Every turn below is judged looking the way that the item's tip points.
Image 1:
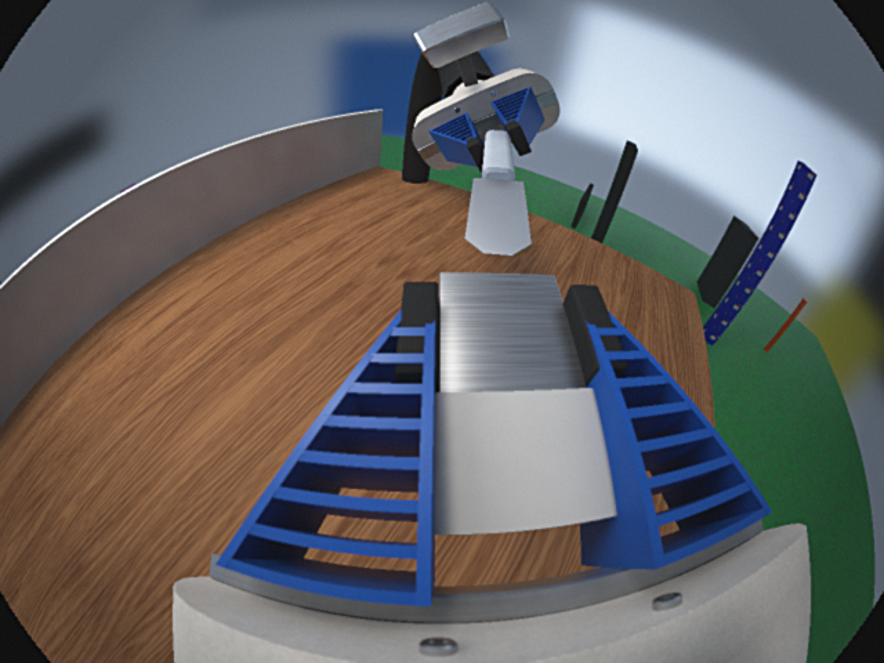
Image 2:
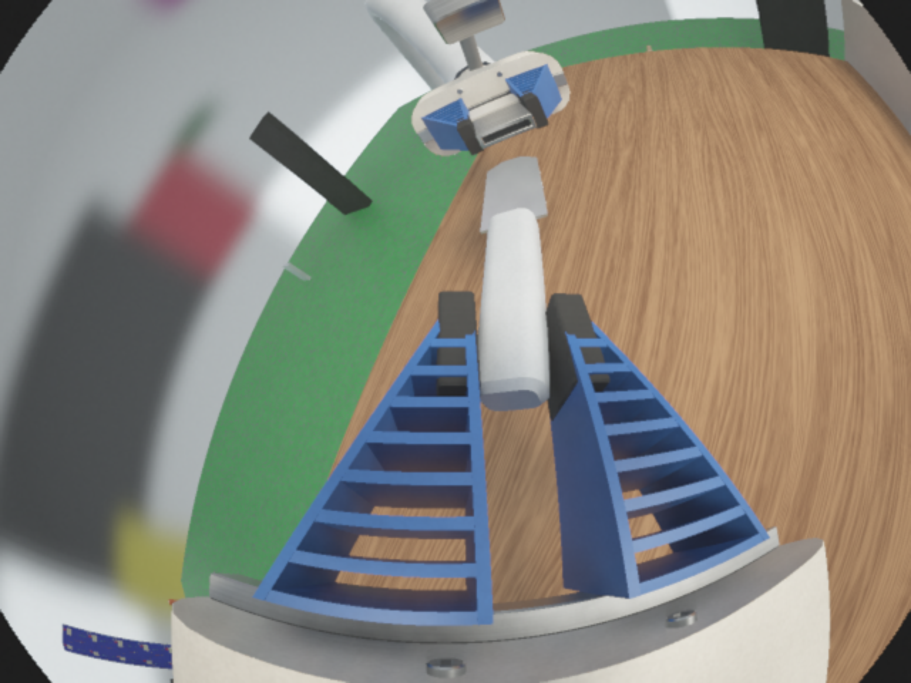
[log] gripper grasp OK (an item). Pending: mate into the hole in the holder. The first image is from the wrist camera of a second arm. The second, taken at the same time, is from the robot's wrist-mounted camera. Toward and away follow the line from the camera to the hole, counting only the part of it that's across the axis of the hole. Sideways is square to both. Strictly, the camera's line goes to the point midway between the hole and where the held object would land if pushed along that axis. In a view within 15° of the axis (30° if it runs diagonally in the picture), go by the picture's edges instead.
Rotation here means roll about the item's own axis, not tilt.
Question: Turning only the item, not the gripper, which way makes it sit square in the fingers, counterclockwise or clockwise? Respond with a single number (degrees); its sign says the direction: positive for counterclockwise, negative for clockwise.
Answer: -27
